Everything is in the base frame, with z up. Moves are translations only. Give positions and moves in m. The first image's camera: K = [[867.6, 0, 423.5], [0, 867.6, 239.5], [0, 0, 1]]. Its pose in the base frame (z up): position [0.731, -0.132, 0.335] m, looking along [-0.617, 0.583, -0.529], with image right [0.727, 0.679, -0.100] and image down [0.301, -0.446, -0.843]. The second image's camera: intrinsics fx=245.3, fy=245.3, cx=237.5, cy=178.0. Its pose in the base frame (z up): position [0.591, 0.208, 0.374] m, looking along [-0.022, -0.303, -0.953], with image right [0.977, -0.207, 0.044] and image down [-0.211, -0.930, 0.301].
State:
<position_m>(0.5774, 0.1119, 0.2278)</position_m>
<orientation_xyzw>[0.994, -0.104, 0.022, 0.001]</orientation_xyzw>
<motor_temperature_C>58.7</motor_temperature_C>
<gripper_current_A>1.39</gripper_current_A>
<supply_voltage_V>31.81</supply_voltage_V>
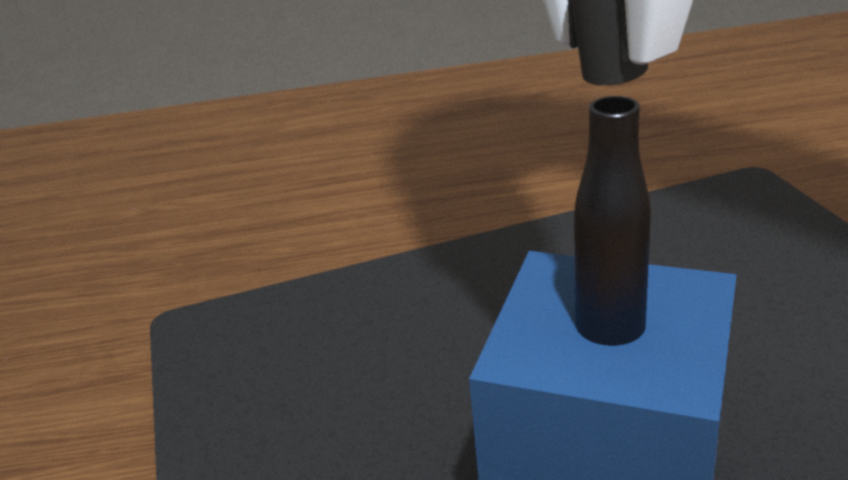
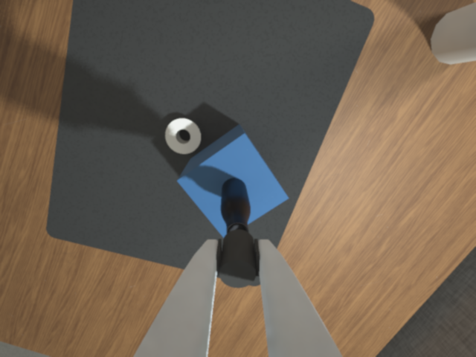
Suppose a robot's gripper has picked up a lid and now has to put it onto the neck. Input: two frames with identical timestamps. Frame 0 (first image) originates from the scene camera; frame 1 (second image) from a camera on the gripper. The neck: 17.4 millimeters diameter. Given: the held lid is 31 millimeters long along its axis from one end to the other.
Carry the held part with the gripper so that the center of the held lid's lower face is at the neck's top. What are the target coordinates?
(0.5773, 0.1119, 0.2153)
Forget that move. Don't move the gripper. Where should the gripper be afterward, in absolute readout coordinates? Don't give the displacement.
(0.5774, 0.1119, 0.2278)
